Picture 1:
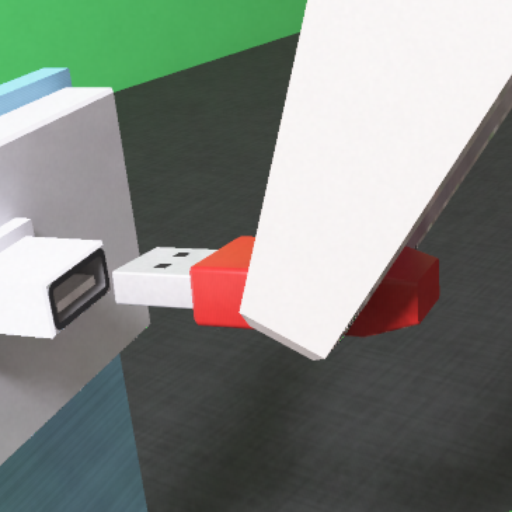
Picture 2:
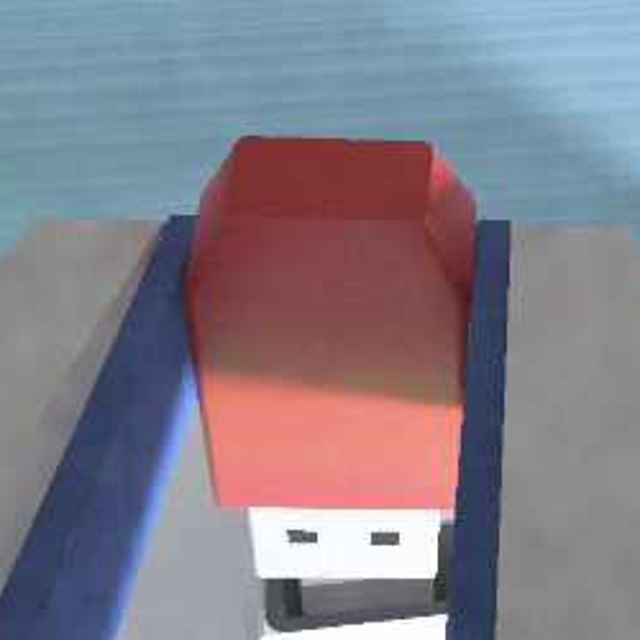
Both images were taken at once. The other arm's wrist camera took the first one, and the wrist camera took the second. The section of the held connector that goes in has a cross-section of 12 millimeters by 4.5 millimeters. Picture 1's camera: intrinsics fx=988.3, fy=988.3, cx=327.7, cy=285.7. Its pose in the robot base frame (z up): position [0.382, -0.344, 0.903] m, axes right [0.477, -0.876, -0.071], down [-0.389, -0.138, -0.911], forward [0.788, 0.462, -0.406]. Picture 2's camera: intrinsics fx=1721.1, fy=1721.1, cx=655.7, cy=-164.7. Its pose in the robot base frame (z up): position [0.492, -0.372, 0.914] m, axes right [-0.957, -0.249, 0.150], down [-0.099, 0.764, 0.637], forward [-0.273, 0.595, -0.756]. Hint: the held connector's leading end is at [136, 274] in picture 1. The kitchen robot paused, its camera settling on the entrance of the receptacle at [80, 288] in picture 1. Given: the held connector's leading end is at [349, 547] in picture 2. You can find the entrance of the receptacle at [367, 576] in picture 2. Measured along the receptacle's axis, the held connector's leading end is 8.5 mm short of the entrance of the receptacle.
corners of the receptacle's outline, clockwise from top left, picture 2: [280, 553], [451, 535], [455, 599], [279, 619]
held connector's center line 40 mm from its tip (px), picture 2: [330, 181]
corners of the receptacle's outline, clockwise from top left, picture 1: [52, 290], [100, 254], [106, 285], [59, 323]
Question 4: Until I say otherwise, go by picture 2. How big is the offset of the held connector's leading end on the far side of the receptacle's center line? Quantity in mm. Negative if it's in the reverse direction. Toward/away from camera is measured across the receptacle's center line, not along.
-2.1
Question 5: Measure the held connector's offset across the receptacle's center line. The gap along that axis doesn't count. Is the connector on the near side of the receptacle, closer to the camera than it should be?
Yes
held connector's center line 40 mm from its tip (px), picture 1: [426, 290]
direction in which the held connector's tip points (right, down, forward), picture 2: [-0.09, 0.76, 0.65]
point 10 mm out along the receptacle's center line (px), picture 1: [145, 292]
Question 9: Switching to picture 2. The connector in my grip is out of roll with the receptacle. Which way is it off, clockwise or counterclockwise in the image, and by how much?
Clockwise, by 7°.
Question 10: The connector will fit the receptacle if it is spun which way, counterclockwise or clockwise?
counterclockwise
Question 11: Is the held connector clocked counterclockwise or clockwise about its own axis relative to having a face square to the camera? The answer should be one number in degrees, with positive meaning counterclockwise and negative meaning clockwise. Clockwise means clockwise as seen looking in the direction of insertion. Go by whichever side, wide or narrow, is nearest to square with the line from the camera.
-8
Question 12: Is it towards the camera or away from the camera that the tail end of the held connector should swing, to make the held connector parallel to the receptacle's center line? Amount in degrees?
away, 1 degree
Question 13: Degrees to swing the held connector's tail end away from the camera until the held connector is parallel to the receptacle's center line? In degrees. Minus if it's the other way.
+1
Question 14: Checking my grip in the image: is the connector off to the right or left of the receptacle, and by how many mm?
Left, 1.1 mm
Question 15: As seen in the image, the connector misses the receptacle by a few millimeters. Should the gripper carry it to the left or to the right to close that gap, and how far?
To the right, 1.1 mm
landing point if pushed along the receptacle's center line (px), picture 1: [81, 270]
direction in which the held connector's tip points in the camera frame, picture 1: [-0.94, -0.05, 0.34]
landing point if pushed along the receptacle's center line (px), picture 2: [354, 607]
